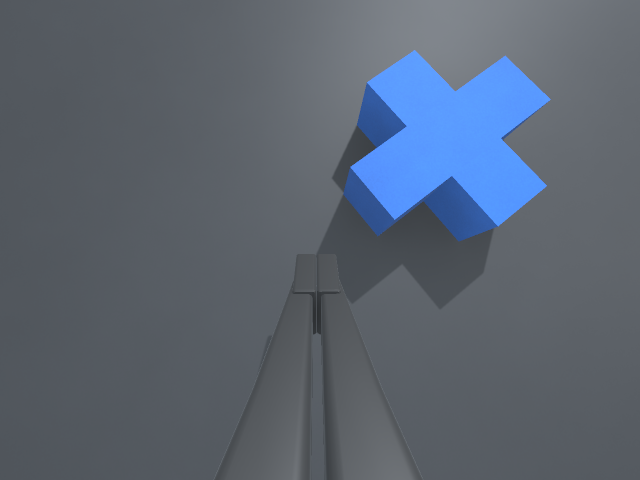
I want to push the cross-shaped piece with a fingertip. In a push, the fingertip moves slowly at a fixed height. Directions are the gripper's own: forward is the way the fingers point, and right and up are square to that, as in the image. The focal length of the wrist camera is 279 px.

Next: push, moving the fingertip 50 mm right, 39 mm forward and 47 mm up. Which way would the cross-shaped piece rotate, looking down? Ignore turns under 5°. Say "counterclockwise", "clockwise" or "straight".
clockwise
